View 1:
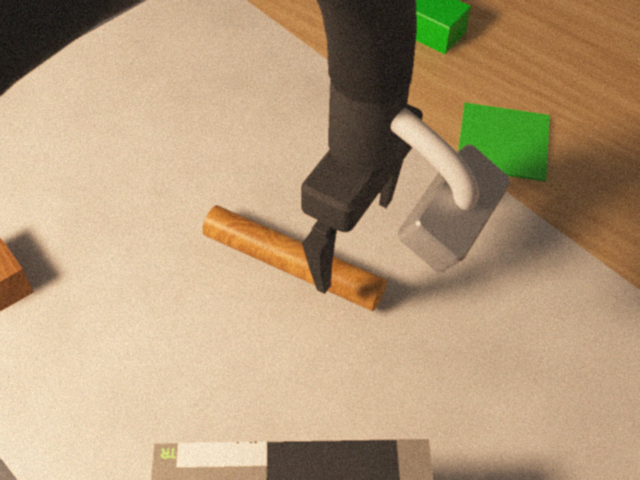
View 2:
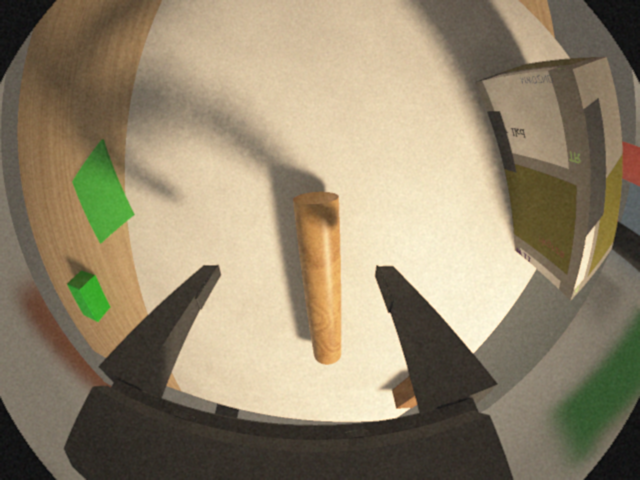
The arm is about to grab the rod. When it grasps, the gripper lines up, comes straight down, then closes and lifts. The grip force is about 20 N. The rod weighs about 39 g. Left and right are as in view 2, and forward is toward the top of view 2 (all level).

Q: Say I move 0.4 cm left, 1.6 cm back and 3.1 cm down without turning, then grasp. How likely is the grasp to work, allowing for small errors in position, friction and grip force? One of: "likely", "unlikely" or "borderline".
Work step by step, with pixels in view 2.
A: Open fingertips: (237, 263) and (354, 264)
Their height above the table: 1.2 cm
Way in: clear.
The fingers overlap it by 1.3 cm from their tips.
Width at the pads: 2.5 cm
Once gripped, the pads press on it about 10° from head-on.
Weight: about 39 g
Center of mass: (323, 296), 2.6 cm horizontally from the middle of where it's gripped
The pads can hold that.
Answer: likely
